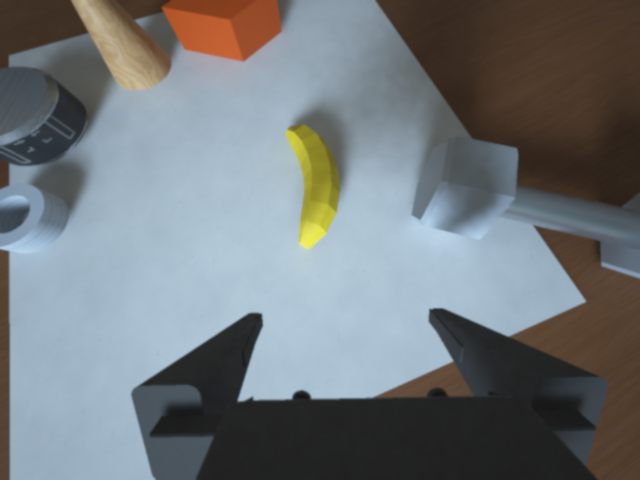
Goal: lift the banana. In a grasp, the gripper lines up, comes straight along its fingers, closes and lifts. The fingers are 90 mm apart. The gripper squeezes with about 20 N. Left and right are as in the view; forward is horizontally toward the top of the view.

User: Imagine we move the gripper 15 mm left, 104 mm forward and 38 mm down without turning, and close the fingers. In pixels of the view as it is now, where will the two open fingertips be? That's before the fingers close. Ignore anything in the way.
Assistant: [265, 185] and [374, 181]

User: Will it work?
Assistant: Yes.
